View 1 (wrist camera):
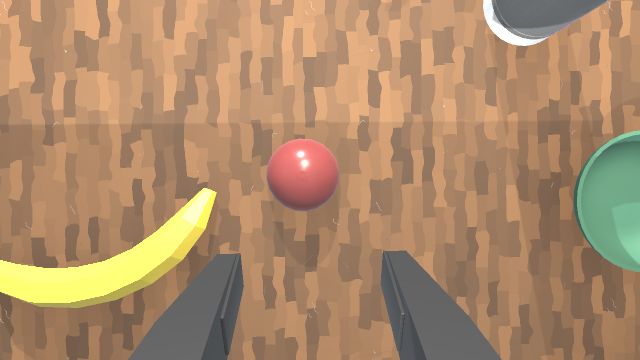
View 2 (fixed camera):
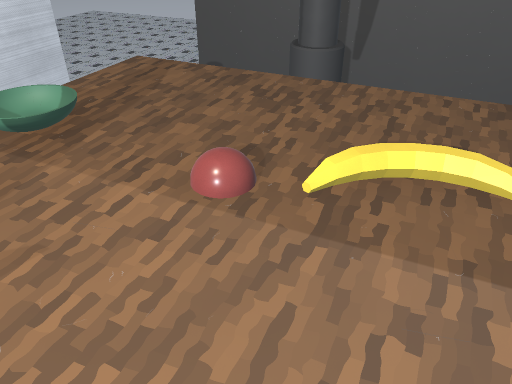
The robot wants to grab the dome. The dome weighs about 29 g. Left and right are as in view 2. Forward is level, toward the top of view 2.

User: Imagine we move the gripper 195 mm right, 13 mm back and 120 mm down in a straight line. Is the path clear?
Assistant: Yes
